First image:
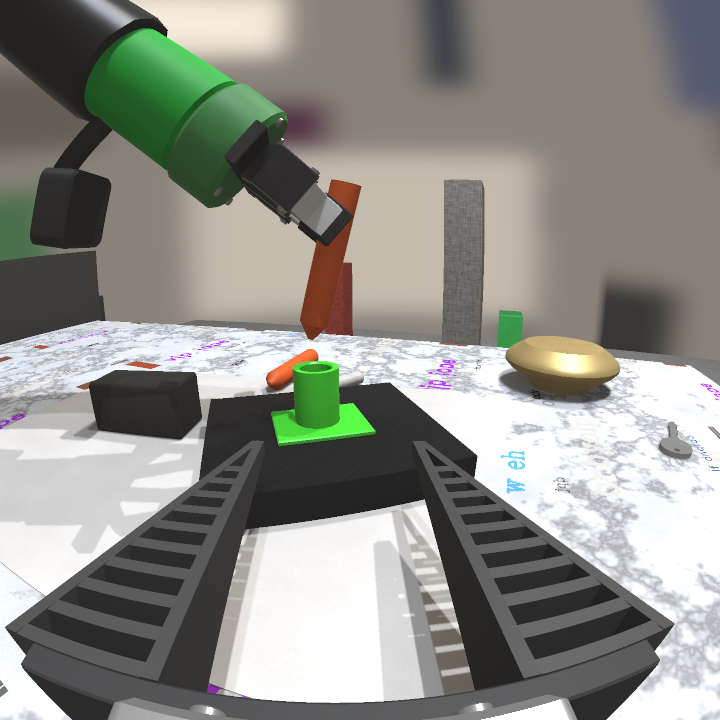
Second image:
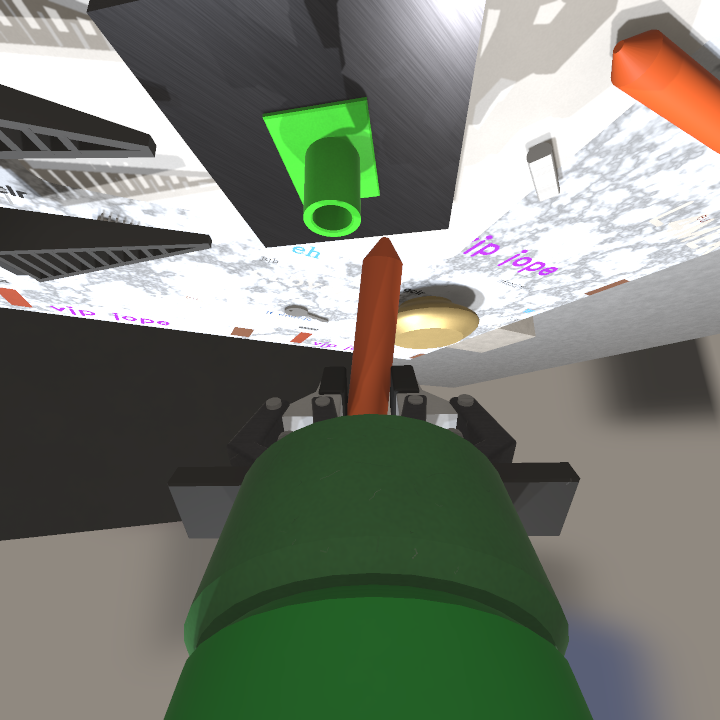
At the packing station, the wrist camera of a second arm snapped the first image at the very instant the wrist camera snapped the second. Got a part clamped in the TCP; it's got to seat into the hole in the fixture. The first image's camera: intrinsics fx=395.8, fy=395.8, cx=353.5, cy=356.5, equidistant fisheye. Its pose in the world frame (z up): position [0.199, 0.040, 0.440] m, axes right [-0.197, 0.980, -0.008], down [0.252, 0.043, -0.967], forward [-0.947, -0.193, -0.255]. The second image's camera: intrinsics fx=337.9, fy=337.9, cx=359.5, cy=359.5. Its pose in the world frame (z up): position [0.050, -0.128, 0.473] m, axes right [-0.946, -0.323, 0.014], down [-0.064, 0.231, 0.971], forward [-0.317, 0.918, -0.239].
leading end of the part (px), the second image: (385, 238)
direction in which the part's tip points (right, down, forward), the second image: [0.10, -0.99, 0.01]
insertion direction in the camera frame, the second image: [-0.01, -0.97, 0.24]
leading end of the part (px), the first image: (310, 338)
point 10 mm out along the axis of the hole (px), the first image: (314, 346)
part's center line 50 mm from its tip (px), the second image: (371, 368)
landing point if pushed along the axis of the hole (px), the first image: (311, 356)
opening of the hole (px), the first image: (315, 366)
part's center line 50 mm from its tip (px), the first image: (331, 246)
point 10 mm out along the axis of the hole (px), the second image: (332, 242)
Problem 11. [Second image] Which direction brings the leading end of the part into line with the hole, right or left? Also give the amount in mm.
left, 20.5 mm
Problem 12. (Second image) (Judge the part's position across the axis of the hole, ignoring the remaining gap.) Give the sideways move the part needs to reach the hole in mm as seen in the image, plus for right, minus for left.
-20.5 mm
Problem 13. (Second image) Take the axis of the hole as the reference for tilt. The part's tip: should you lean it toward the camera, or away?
away
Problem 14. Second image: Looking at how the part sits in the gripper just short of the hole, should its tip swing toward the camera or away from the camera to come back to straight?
Its tip should swing 13° away from the camera.
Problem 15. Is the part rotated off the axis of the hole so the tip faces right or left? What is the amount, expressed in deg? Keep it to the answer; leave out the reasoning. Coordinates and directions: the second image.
right, 7°
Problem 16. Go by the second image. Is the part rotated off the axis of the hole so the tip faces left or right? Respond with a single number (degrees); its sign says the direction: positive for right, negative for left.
7
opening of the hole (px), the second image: (332, 219)
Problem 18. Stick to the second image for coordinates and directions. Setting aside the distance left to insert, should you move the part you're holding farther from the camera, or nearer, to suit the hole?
Farther
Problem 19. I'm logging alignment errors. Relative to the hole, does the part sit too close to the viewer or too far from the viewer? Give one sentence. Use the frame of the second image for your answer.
It sits too close to the viewer.
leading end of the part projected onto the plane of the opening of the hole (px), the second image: (384, 216)
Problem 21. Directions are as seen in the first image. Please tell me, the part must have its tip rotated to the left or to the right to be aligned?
To the right.
